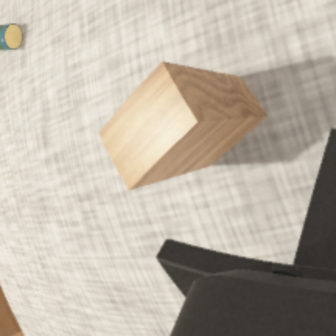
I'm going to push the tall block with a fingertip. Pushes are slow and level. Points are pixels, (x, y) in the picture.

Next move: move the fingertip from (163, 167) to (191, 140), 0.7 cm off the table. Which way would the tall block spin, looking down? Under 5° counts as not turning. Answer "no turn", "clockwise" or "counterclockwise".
no turn
